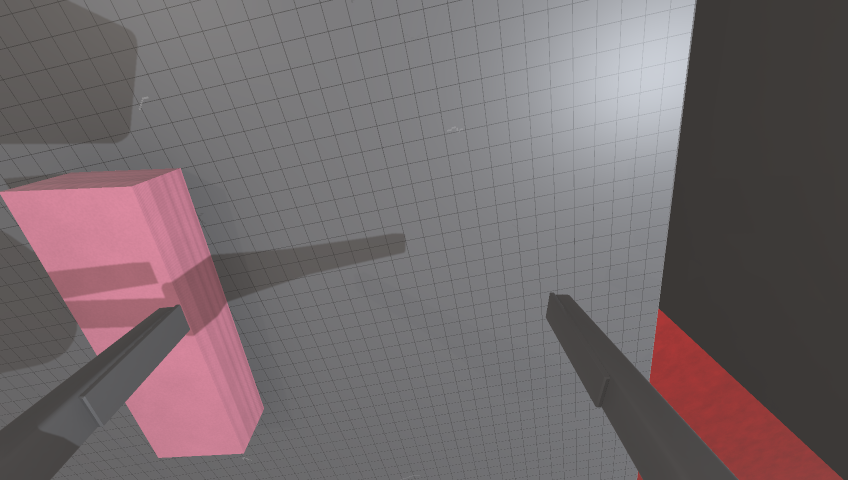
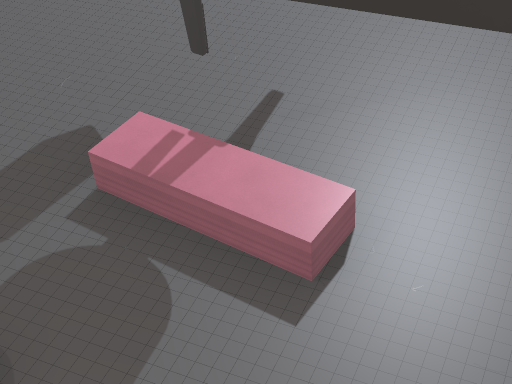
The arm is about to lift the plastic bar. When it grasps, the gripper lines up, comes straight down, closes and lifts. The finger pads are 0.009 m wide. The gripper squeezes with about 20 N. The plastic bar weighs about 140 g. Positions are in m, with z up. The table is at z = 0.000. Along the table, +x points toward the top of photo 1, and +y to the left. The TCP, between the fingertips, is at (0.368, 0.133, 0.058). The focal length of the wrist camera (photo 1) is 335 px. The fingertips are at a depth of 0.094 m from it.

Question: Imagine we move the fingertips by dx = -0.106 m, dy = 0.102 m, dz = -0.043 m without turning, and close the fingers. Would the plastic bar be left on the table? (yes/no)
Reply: no

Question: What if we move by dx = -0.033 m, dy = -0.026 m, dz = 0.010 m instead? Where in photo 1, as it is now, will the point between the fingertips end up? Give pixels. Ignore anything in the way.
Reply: (459, 422)

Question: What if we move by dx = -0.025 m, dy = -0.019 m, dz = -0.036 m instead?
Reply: (430, 305)

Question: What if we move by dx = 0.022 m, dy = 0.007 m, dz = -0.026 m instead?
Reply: (352, 205)

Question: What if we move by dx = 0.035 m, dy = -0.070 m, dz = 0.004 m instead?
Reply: (660, 193)

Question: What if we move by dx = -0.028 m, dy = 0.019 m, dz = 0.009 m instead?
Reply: (305, 409)

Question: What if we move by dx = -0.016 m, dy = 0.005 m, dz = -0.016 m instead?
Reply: (364, 318)

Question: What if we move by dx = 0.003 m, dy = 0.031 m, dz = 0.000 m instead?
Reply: (253, 305)

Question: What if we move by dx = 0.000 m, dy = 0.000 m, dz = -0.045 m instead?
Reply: (381, 240)
